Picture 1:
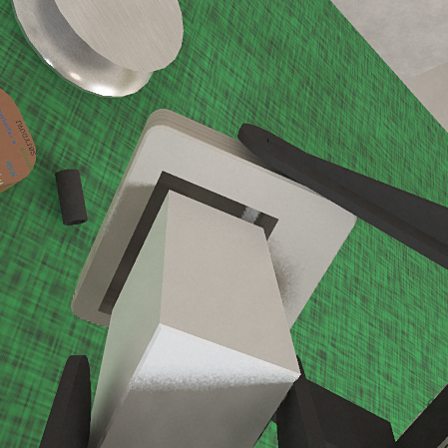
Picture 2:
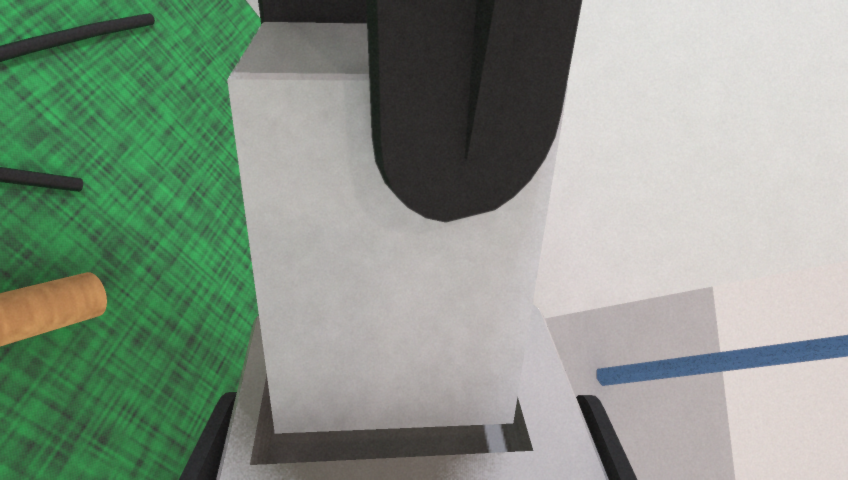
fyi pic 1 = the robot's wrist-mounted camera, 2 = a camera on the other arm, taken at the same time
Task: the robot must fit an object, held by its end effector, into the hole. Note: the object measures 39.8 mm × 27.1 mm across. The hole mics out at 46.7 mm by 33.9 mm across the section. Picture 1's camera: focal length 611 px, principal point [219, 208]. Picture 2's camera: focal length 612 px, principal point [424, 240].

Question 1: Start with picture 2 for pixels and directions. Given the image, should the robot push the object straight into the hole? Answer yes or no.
Yes. It's lined up and straight, so slide it straight in.
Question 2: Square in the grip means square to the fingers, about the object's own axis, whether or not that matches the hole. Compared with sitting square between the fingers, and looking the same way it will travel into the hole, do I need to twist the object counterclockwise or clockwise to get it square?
counterclockwise
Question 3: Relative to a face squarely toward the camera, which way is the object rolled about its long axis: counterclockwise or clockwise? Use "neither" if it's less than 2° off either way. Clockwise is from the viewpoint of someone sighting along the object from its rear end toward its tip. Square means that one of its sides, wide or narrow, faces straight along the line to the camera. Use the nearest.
counterclockwise
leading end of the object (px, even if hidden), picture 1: [185, 269]
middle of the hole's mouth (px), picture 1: [185, 266]
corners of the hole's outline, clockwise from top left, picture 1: [162, 170], [279, 219], [206, 349], [97, 310]
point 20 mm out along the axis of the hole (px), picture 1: [185, 306]
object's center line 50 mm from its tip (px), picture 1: [185, 395]
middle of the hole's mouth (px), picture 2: [390, 383]
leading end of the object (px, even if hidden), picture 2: [392, 373]
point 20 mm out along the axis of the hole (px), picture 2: [390, 298]
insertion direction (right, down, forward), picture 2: [-0.03, 0.85, 0.52]
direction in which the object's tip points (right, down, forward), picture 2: [-0.04, 0.85, 0.52]
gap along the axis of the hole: 2.3 mm
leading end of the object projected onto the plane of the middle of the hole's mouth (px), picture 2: [392, 382]
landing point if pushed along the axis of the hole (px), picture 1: [186, 265]
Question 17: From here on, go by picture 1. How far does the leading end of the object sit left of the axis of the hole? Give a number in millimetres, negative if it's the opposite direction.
0.0
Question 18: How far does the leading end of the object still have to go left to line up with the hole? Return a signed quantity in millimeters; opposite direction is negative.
0.0
